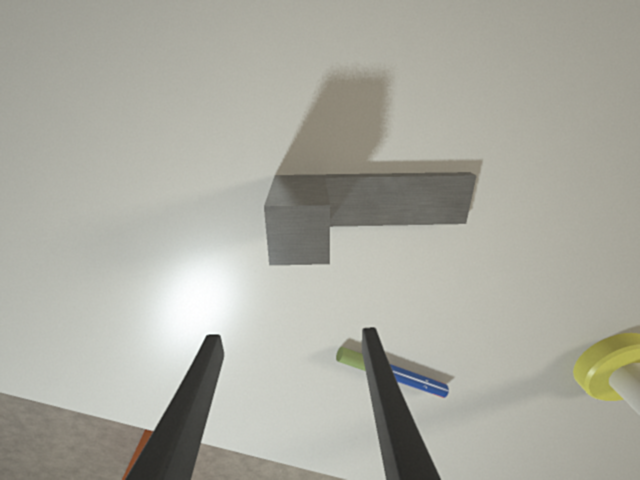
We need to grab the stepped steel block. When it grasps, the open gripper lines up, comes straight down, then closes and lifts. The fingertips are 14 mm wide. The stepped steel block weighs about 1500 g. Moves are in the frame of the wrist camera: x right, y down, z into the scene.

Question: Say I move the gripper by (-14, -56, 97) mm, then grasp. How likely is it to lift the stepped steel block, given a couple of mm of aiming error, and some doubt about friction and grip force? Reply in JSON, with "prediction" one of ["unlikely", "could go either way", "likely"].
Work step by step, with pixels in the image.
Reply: Open fingertips: (244, 219) and (323, 217)
Their height above the table: 51 mm
Way in: a finger hits the stepped steel block at (326, 237).
Answer: {"prediction": "unlikely"}
